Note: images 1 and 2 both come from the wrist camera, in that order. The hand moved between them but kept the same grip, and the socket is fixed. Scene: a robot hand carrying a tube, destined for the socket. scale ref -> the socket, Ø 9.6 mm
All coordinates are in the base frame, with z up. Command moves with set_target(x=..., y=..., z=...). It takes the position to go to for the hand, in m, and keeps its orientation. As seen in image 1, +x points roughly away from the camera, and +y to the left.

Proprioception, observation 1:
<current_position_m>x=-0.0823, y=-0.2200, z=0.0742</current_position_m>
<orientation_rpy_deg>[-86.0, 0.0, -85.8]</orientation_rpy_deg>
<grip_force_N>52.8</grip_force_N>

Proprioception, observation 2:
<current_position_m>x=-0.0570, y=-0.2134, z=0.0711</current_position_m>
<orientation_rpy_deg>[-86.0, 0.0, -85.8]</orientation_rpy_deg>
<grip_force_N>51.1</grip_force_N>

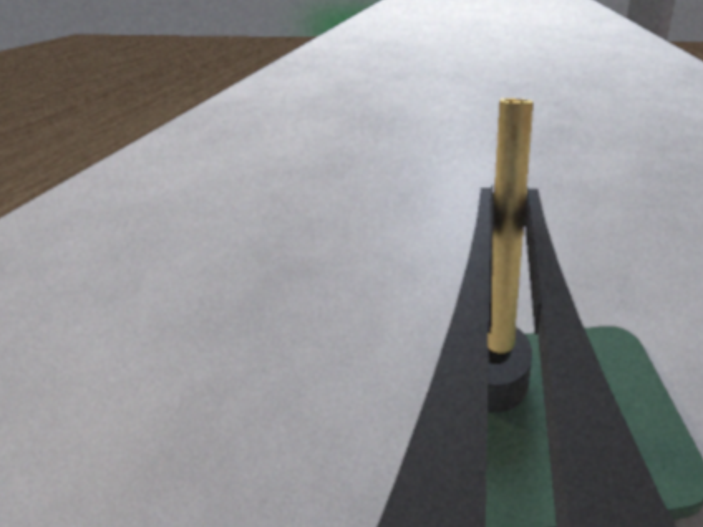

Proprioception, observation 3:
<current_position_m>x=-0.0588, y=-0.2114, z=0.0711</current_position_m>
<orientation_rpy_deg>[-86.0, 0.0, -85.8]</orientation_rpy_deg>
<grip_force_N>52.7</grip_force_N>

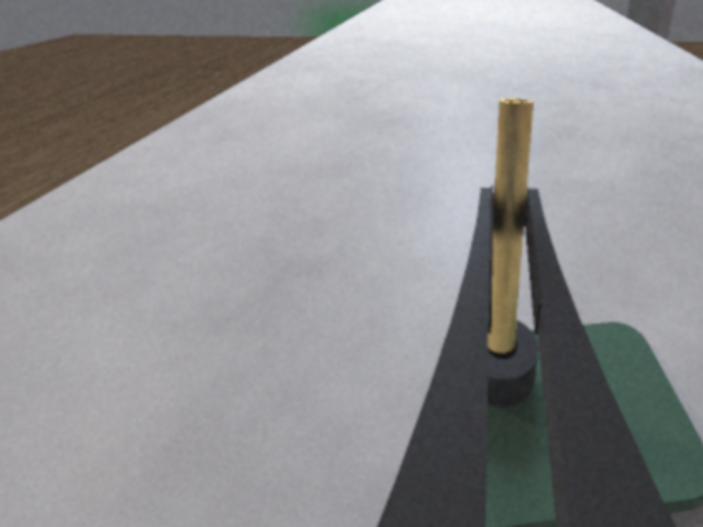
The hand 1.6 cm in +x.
set_target(x=-0.0428, y=-0.2114, z=0.0711)
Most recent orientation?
[-86.0, 0.0, -85.8]
